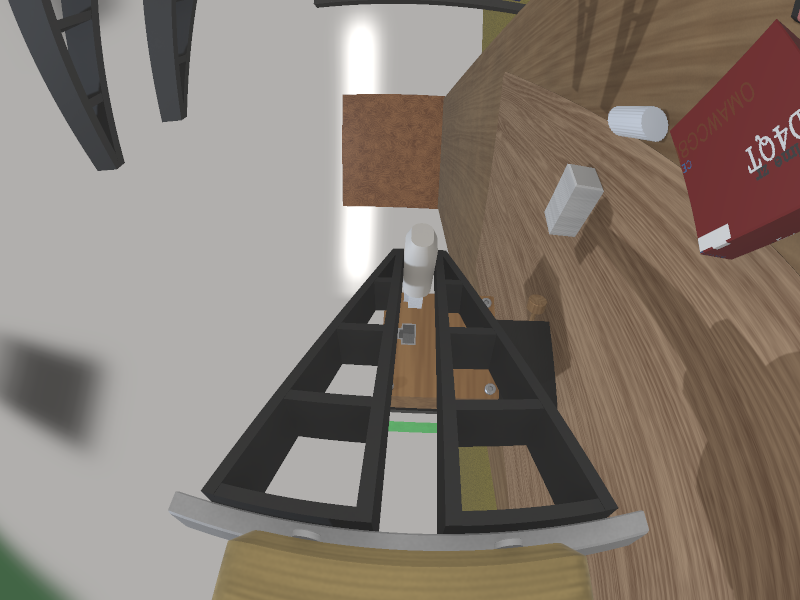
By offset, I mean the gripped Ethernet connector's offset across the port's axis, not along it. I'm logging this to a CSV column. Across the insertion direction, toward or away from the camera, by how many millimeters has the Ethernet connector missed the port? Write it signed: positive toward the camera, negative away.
-2.0
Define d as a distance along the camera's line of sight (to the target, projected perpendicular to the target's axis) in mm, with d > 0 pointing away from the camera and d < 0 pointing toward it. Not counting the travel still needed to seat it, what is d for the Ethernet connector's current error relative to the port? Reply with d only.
2.0
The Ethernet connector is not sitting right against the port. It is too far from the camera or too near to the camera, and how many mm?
Too far from the camera, by 2.0 mm.
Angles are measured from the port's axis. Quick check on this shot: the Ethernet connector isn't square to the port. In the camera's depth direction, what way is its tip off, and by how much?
Toward the camera, 3°
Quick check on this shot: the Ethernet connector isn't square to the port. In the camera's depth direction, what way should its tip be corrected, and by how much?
Away from the camera, 3°
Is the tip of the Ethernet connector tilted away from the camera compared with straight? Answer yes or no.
no
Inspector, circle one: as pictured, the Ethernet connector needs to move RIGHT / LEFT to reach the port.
Left
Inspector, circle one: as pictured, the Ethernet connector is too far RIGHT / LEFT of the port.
Right
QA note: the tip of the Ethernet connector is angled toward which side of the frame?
Left
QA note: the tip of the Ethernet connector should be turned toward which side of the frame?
Right
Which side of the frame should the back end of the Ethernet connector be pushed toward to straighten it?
Left
